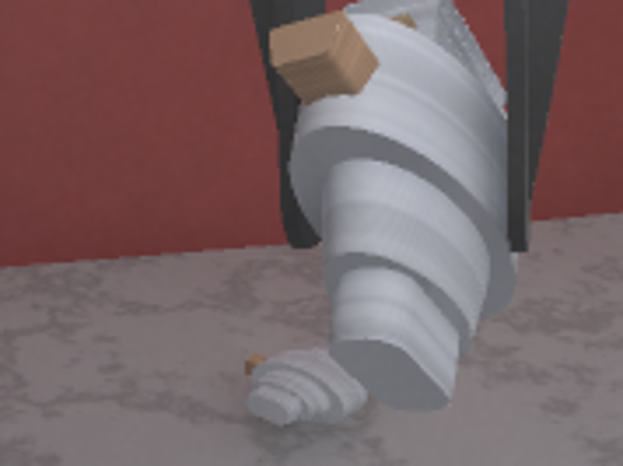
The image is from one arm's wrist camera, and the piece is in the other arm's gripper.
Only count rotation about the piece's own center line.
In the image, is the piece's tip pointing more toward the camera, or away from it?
Toward

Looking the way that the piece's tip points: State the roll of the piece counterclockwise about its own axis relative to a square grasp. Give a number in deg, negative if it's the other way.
-17

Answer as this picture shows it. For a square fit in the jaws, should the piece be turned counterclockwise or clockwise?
Clockwise

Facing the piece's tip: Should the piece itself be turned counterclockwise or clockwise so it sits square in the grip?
Clockwise
